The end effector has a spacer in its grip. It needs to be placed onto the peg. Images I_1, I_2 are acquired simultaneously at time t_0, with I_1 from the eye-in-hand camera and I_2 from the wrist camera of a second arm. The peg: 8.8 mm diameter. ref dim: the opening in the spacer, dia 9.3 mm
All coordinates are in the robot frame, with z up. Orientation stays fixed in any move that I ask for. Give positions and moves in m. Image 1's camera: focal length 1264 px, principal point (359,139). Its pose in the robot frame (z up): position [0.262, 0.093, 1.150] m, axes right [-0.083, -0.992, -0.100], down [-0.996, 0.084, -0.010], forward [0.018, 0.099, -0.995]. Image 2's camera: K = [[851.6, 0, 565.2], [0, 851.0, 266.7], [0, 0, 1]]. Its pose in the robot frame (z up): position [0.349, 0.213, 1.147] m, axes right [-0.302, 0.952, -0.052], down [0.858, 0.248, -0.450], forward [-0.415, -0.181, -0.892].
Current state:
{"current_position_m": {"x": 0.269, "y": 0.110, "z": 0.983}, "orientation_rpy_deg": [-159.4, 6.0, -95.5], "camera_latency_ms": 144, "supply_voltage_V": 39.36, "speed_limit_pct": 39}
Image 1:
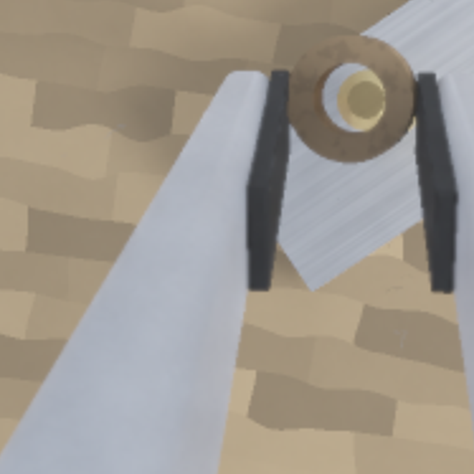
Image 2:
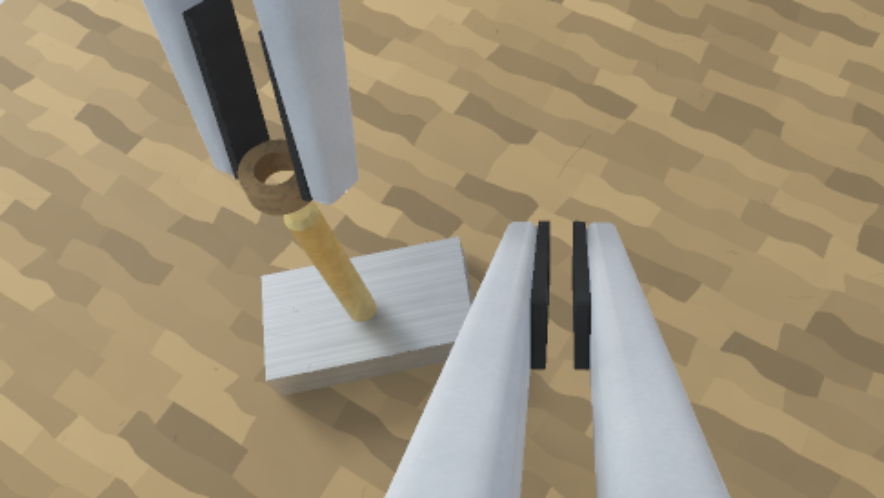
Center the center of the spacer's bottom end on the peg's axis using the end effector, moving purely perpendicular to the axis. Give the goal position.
{"x": 0.269, "y": 0.110, "z": 0.983}

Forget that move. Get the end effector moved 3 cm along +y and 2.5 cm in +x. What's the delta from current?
{"x": 0.025, "y": 0.030, "z": 0.000}
